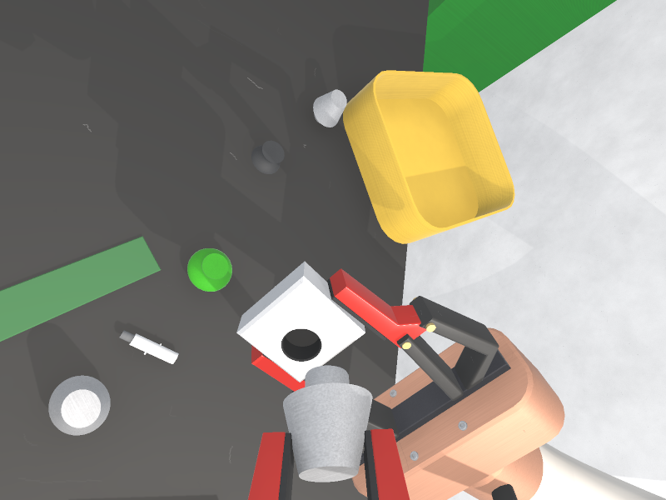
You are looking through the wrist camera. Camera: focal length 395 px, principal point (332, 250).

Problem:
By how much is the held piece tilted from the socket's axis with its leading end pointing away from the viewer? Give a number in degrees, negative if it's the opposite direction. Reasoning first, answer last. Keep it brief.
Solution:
If it were straight, the held piece would be seen about 42° from end-on
It's seen about 64° from end-on
Its tail end leans 64 - 42 = 22° away from the viewer, so its leading end points toward the viewer
Answer: -22
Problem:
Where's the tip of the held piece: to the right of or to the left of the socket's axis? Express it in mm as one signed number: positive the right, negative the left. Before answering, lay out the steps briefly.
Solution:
Leading end at (326, 375), socket at (301, 345)
Gap along the axis ≈ 32.8 mm
Pushed straight in, it lands at (325, 324)
Its miss has a component of 23.8 px to the right
Scale that way ≈ 2.19 px/mm
Offset = 23.8 / 2.19 = 10.9 mm
Answer: 10.9
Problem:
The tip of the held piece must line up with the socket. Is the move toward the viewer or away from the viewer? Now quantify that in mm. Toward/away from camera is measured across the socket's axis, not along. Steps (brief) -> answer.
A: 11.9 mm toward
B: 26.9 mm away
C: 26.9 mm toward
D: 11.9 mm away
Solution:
Leading end at (326, 375), socket at (301, 345)
Gap along the axis ≈ 32.8 mm
Pushed straight in, it lands at (325, 324)
Its miss has a component of 21.6 px toward the viewer
Scale that way ≈ 1.81 px/mm
Offset = 21.6 / 1.81 = 11.9 mm
Answer: D
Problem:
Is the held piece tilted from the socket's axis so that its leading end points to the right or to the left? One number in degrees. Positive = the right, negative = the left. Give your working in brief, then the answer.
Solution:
Leading end at (326, 375)
30 mm back along its center line: (328, 463)
If it were straight, that would be at (328, 443)
The difference has a component of 1.0 px to the right
At about 3.18 px/mm, that's 1.0 / 3.18 = 0.3 mm
Its tail end leans asin(0.3 / 30) = 1° that way, so its leading end points to the left
Answer: -1
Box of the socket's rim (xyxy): [282, 329, 320, 360]
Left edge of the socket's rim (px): (282, 345)
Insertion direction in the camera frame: [-0.03, -0.41, 0.91]
